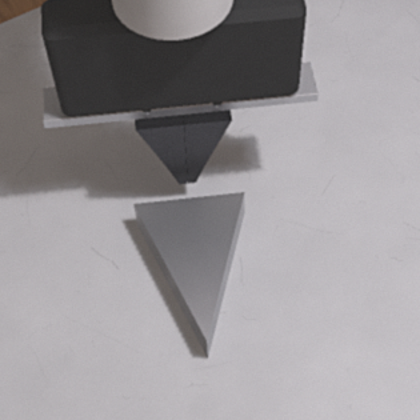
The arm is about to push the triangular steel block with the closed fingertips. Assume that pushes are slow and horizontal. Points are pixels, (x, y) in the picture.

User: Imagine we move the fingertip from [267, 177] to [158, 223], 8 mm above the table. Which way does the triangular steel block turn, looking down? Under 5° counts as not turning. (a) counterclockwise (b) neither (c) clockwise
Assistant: a
